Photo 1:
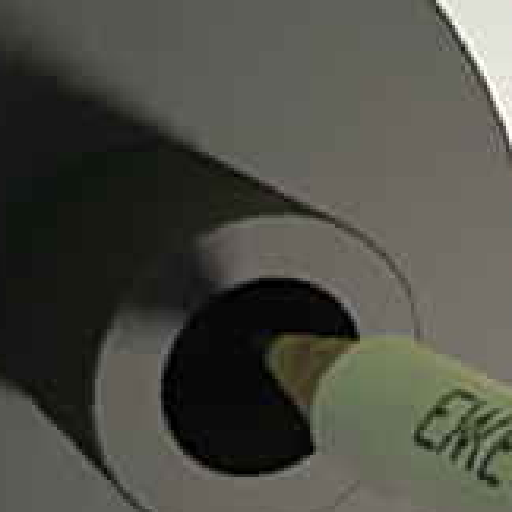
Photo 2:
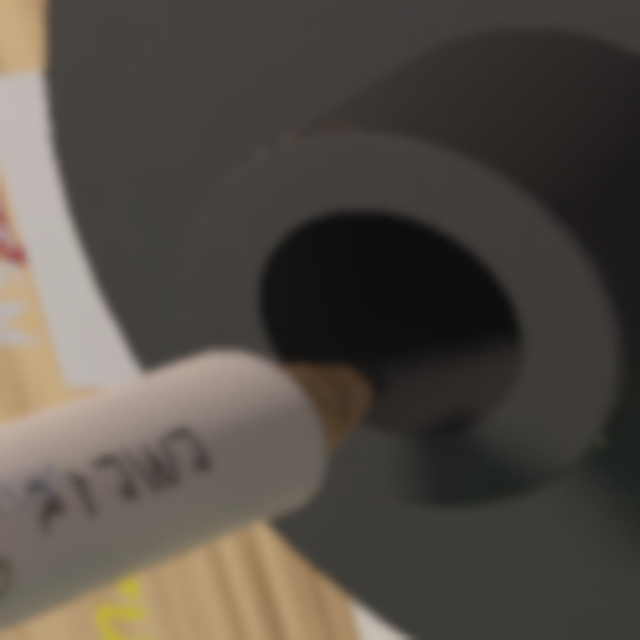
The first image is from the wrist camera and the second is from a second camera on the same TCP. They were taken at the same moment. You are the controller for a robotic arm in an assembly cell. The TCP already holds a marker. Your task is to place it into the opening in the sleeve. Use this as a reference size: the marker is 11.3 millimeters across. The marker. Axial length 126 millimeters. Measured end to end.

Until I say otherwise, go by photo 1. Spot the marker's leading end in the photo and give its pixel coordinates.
[258, 339]
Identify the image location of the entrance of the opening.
[265, 377]
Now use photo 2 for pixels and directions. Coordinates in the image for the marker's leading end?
[380, 380]
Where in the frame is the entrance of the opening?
[384, 322]
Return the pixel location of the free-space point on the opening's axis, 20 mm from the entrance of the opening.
[271, 415]
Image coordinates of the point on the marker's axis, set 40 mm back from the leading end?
[42, 509]
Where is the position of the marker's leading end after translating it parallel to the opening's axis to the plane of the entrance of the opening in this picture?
[388, 373]
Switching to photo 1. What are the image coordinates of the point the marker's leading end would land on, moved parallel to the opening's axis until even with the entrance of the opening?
[252, 335]
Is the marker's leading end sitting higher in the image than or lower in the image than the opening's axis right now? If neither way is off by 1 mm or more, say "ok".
higher
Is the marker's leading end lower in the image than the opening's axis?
no
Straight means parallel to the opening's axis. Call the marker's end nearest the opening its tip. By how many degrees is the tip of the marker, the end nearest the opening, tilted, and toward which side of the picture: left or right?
9° to the left
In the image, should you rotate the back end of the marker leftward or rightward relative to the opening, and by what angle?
Leftward, 9°
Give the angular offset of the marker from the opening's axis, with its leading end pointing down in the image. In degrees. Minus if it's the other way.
-4
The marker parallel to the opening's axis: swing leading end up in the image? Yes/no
no
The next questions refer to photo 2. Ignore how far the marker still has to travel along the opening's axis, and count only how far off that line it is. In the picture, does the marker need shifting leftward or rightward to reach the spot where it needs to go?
It needs shifting leftward.
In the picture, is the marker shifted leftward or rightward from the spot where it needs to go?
It's shifted rightward.
